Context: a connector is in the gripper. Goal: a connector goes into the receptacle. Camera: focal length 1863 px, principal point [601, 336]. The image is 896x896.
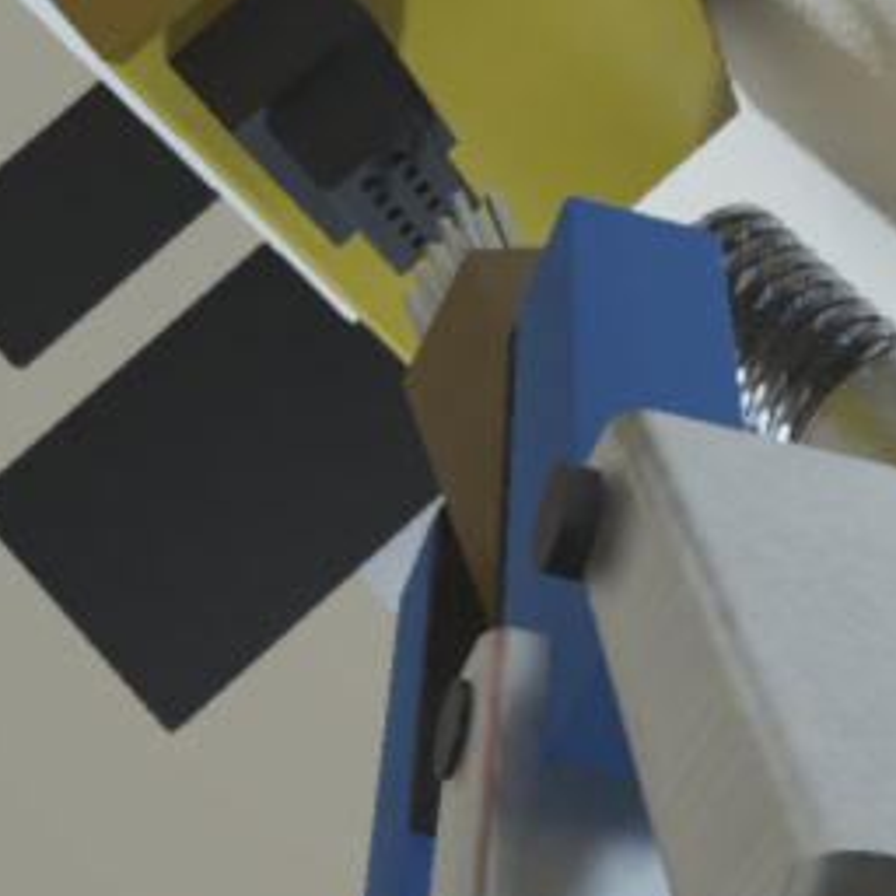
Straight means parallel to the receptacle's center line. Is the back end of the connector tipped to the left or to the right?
left
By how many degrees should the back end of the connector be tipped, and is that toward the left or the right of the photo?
17°, toward the right.
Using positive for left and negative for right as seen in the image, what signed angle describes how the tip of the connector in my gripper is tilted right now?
-17°
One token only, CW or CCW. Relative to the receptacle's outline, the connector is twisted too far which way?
CW
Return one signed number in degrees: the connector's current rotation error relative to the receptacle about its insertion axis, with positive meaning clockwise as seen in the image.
41
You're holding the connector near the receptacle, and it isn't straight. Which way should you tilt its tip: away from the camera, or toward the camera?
toward
